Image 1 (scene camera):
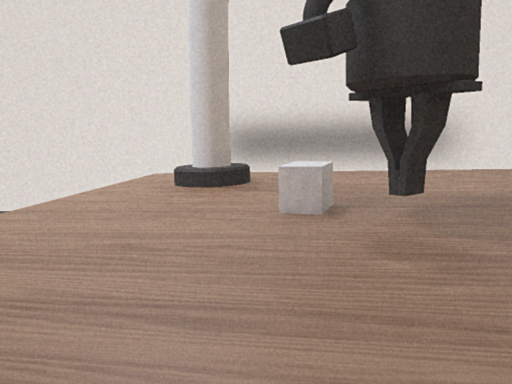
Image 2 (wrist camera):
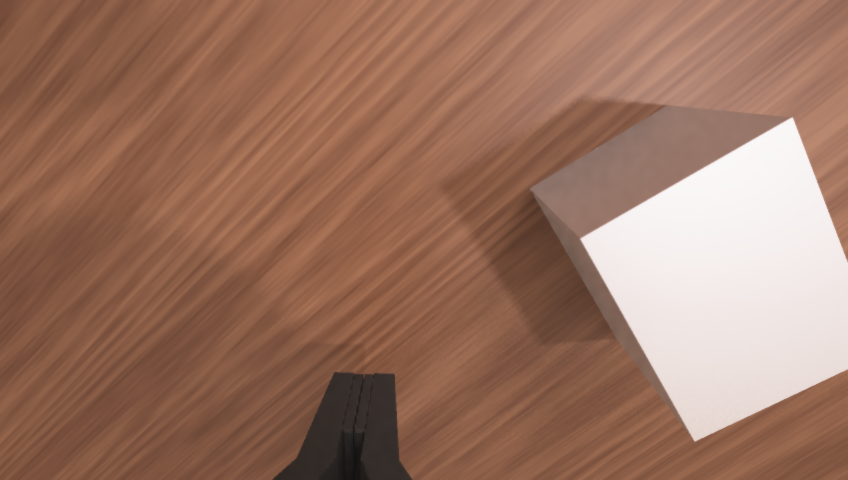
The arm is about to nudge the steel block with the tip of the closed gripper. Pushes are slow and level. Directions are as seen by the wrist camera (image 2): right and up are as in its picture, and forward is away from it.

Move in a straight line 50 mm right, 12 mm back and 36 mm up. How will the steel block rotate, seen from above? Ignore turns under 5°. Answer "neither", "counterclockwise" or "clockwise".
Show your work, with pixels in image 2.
The push goes from (364, 416) to (617, 254).
In image 2, it goes mostly right.
The center of mass is at (680, 258). Projected to the push's height, it's at (669, 251).
The push's line passes above the center of mass.
Pushing right, above the center of mass, turns it clockwise.
Answer: clockwise

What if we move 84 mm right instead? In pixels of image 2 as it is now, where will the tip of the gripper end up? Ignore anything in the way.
(751, 416)
